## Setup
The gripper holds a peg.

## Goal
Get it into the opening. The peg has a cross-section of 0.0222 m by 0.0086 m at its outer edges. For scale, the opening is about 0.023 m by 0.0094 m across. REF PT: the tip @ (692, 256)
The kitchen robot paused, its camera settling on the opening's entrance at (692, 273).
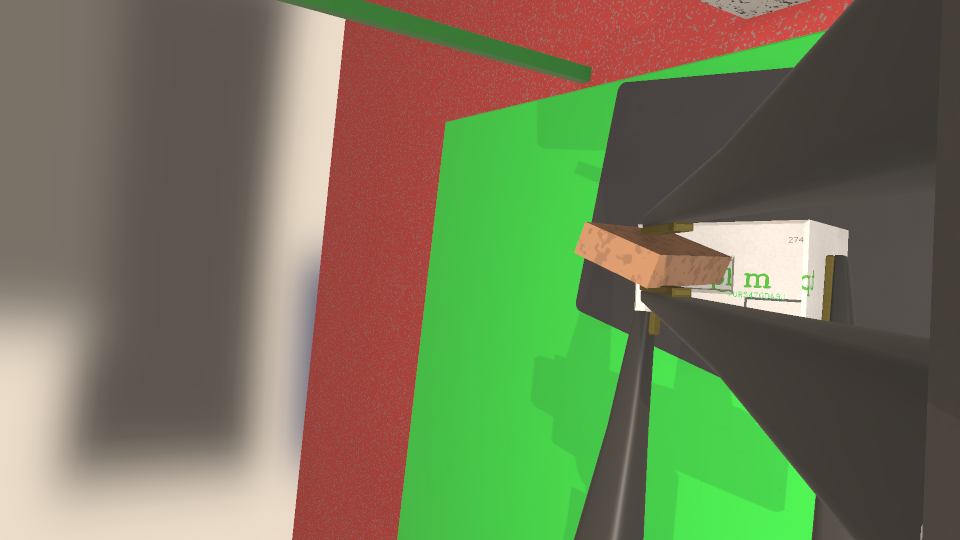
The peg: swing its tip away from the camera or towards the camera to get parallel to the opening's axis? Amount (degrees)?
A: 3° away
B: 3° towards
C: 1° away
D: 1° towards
B
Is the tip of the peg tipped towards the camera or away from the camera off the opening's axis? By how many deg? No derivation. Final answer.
away, 3°
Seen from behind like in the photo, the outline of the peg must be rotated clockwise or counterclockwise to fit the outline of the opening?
counterclockwise
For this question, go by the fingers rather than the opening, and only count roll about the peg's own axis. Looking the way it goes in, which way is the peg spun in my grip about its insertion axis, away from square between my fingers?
Clockwise
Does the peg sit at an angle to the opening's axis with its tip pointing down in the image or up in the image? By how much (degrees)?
up, 2°
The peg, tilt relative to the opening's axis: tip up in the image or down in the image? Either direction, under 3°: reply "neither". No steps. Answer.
neither
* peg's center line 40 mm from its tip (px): (629, 254)
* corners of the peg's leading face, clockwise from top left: (666, 230), (732, 257), (720, 283), (656, 255)
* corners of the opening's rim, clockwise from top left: (659, 257), (730, 259), (729, 291), (657, 287)
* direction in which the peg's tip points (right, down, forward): [0.67, 0.00, 0.74]
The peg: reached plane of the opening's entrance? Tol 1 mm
yes
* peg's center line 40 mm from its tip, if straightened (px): (622, 249)
